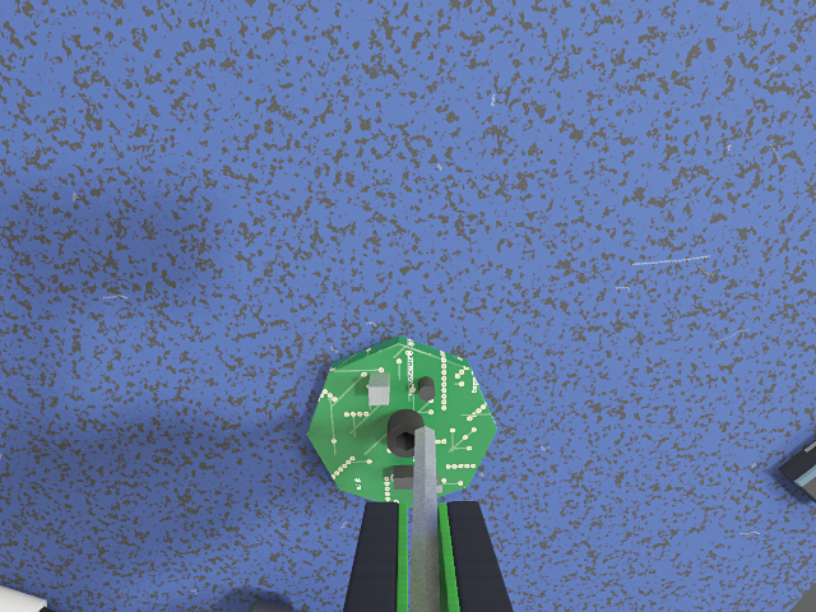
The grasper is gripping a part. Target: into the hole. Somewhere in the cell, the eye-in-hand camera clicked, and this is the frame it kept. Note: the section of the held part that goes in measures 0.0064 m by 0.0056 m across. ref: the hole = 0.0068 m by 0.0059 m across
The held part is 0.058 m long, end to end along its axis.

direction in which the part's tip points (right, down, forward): [0.04, -0.40, 0.92]
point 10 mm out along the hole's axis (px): (406, 463)
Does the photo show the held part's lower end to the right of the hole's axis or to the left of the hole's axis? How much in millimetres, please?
right, 6 mm
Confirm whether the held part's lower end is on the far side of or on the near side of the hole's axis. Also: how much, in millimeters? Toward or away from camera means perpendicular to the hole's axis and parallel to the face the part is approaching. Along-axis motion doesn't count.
near side, 5 mm
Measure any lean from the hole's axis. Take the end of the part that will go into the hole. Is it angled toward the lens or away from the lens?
Toward the lens
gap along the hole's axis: 4 mm
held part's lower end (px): (424, 434)
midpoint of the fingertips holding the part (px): (422, 531)
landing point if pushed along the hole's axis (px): (424, 425)
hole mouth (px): (406, 441)
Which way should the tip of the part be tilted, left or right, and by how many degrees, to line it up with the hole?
Left, 3 degrees
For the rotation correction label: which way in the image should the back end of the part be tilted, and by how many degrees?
Right, 3°
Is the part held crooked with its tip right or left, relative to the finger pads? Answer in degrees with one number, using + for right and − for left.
3
